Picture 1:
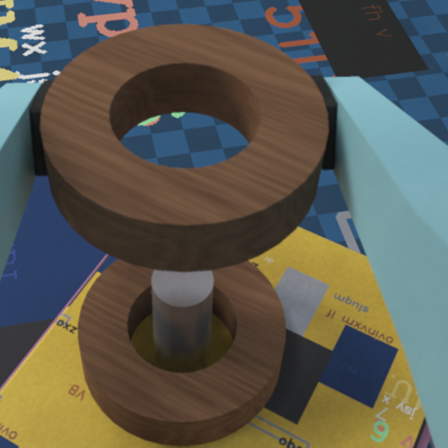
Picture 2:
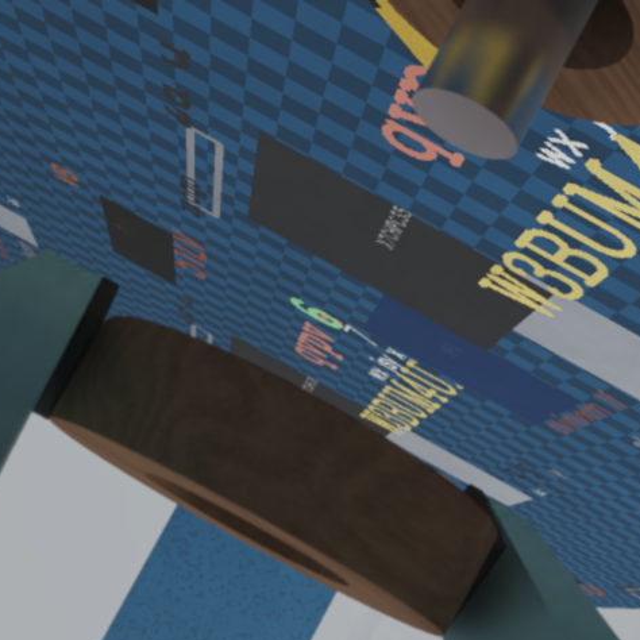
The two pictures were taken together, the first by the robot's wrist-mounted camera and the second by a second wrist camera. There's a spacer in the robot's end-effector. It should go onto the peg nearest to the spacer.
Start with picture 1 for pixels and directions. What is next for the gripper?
It's lined up and straight, so guide it straight on.

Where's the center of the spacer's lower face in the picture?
[184, 161]

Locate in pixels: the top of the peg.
[182, 280]

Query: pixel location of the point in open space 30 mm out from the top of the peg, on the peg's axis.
[183, 183]

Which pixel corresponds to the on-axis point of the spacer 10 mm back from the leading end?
[185, 119]

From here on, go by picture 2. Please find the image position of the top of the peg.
[464, 124]

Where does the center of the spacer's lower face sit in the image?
[300, 431]

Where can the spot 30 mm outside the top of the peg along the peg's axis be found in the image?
[333, 364]

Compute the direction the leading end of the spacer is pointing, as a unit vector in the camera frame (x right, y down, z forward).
[0.48, -0.87, 0.11]

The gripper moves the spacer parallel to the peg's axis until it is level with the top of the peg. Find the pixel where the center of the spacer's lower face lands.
[471, 118]

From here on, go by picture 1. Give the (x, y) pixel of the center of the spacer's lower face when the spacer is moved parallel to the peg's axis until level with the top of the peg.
[183, 290]

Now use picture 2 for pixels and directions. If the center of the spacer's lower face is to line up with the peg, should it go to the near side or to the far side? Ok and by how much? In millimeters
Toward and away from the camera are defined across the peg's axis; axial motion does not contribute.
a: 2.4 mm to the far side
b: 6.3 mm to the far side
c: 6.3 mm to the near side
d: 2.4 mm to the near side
a

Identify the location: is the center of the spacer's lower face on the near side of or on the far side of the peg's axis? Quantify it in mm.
Near side, 2.4 mm
